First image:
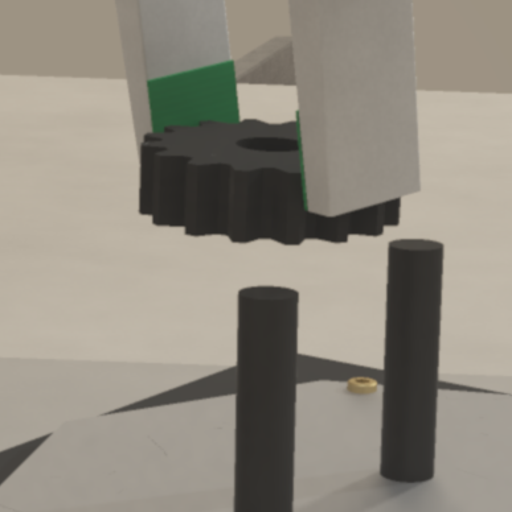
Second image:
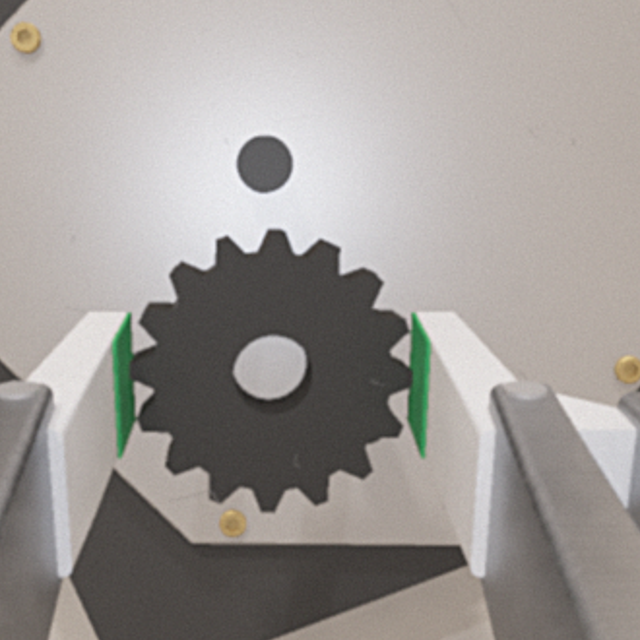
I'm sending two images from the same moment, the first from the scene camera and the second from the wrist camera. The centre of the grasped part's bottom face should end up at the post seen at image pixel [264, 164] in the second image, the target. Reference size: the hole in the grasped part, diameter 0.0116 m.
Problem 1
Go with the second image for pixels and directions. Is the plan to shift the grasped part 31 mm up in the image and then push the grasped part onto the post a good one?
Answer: Not yet. Tilt the grasped part's rear end 3° left, pivoting on its bottom. Then make that move, and push it straight on.
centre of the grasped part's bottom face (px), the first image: (268, 213)
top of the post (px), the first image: (416, 244)
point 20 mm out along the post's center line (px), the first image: (420, 127)
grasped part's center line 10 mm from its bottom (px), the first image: (271, 152)
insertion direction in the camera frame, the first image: [0.00, 0.97, 0.24]
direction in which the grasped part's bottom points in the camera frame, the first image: [-0.02, 0.96, 0.28]
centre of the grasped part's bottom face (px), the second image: (269, 362)
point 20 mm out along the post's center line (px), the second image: (265, 159)
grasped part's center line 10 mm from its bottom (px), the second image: (272, 373)
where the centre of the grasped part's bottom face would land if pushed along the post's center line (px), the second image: (268, 353)
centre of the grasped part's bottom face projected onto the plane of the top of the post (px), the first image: (267, 264)

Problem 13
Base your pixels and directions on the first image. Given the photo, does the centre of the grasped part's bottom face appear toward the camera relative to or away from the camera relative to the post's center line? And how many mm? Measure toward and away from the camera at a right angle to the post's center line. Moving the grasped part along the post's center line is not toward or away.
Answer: 19 mm toward

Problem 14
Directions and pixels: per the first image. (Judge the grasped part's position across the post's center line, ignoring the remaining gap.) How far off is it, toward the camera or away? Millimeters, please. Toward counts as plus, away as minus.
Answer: +19 mm

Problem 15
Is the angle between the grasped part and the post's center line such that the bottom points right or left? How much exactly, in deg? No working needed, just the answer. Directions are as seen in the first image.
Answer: 1° left
